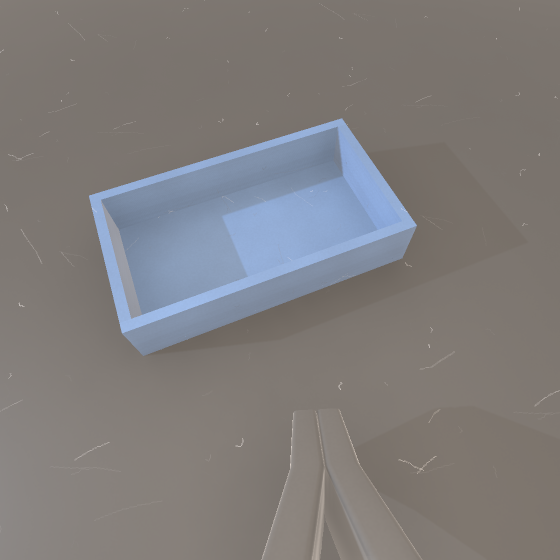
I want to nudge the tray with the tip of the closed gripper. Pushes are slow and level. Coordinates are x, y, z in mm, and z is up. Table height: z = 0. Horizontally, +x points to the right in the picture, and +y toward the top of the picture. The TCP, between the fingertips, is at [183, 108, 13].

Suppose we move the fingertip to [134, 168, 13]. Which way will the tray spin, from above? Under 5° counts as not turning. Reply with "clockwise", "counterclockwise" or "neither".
clockwise

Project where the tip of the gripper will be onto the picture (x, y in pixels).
[184, 272]

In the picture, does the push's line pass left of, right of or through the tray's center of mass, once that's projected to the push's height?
Left of it

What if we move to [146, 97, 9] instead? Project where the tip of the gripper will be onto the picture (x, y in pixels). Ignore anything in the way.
[199, 476]
